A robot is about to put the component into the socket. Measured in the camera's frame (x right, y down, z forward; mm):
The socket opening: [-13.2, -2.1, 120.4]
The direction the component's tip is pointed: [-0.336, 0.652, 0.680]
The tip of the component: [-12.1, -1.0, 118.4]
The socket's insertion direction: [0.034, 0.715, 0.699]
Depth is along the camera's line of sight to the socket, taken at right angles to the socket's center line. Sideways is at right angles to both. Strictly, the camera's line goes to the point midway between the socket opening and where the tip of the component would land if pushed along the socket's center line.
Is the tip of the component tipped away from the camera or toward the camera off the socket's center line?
away

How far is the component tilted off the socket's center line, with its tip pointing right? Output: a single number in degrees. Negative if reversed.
-21

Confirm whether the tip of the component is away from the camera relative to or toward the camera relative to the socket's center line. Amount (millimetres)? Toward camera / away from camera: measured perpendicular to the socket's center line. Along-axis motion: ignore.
toward, 2.3 mm

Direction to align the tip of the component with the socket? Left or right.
left
